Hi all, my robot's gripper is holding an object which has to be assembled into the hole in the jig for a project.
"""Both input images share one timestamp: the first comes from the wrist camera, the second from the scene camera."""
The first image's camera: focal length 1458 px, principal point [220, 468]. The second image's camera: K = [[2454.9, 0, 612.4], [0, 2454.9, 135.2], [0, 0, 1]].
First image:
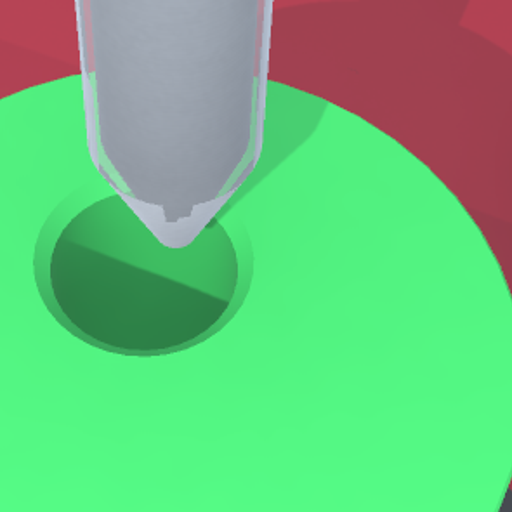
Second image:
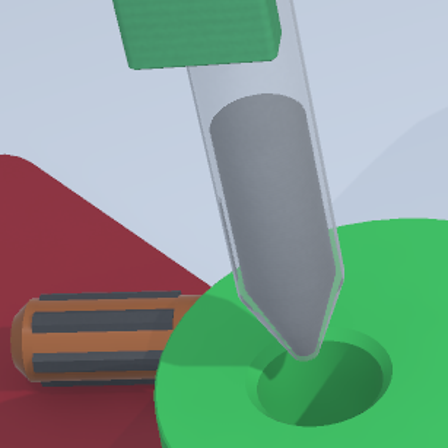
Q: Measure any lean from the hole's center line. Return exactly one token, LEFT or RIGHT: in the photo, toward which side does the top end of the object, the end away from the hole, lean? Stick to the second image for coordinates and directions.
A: LEFT
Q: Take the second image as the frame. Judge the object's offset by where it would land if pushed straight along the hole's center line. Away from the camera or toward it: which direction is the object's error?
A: Away from the camera.
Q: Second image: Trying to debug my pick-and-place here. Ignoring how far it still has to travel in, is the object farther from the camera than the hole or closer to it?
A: Farther
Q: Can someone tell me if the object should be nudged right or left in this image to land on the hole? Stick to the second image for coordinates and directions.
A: It should be nudged right.
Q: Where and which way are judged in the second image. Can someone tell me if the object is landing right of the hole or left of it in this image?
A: It's landing left of it.
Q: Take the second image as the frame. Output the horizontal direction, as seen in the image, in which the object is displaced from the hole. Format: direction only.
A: left
